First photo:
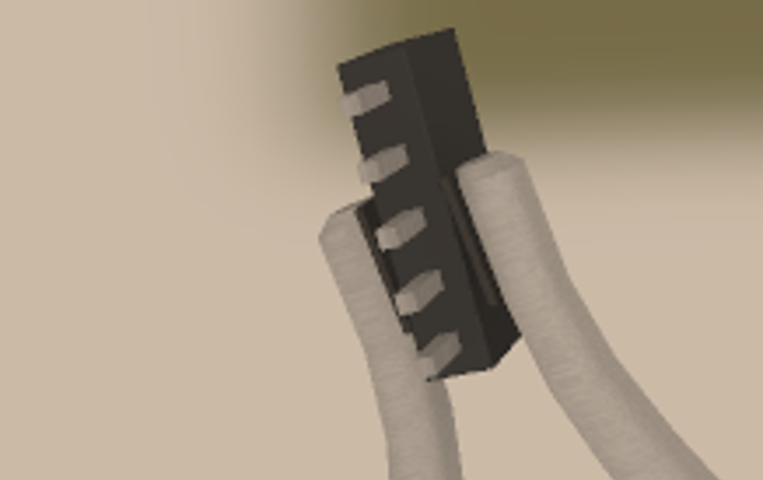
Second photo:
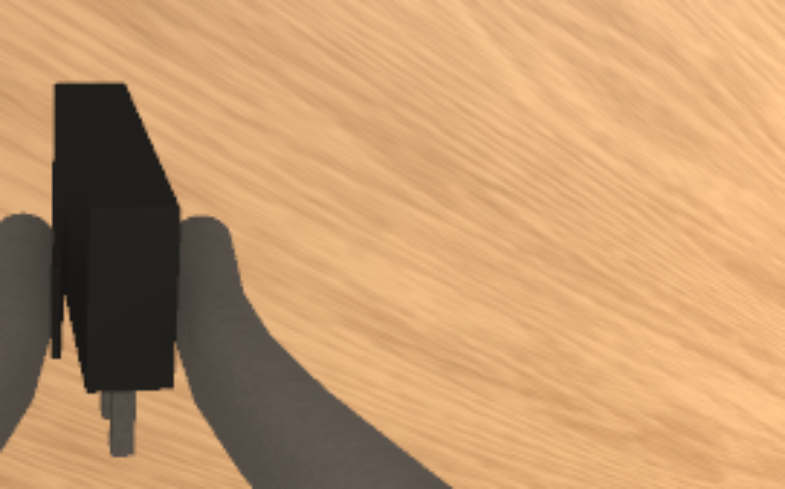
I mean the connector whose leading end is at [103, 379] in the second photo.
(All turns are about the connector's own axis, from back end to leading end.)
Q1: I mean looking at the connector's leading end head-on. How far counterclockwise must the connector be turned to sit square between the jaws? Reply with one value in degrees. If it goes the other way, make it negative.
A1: 7
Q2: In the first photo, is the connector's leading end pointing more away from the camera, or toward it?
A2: Toward
